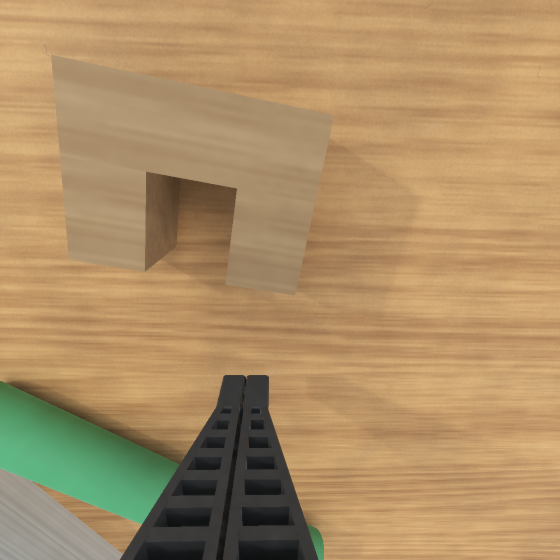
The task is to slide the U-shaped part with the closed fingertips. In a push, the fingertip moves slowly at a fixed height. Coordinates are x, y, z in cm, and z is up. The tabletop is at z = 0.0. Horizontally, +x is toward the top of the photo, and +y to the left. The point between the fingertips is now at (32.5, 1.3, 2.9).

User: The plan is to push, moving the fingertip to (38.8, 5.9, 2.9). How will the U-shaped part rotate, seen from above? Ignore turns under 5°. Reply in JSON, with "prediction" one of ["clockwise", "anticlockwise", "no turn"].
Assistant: {"prediction": "clockwise"}
